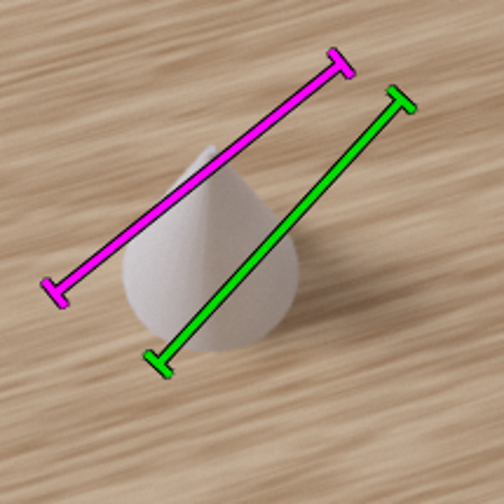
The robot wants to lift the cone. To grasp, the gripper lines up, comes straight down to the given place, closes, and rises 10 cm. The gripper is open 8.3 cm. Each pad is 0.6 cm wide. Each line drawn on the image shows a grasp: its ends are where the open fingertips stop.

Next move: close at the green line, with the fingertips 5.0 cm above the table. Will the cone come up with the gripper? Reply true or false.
false
